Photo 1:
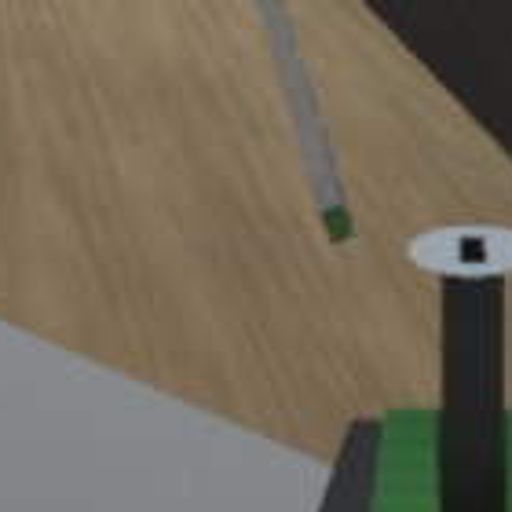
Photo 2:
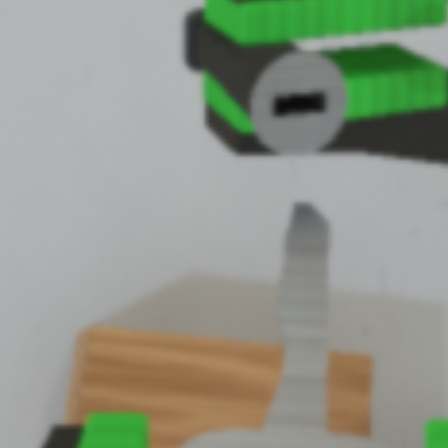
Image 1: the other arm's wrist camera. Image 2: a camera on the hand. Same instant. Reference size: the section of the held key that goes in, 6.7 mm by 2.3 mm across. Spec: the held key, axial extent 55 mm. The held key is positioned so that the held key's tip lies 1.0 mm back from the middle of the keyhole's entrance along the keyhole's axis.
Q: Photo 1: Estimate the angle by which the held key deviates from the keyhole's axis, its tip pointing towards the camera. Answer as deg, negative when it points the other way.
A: 22.9

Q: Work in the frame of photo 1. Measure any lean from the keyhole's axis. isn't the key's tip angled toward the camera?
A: yes
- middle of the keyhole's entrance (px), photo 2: [299, 103]
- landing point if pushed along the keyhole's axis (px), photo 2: [299, 206]
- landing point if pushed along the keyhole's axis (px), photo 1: [344, 250]
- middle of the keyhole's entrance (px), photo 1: [472, 249]
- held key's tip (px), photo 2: [302, 209]
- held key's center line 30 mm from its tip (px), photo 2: [291, 443]
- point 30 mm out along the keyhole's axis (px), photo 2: [403, 198]
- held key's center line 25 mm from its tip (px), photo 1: [272, 4]

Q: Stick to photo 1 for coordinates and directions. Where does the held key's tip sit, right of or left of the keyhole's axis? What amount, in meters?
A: left, 0.0125 m

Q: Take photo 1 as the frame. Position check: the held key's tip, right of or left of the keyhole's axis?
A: left
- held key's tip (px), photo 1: [344, 240]

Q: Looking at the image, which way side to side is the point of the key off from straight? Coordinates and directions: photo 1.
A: Right

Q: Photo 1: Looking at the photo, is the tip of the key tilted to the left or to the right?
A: To the right.
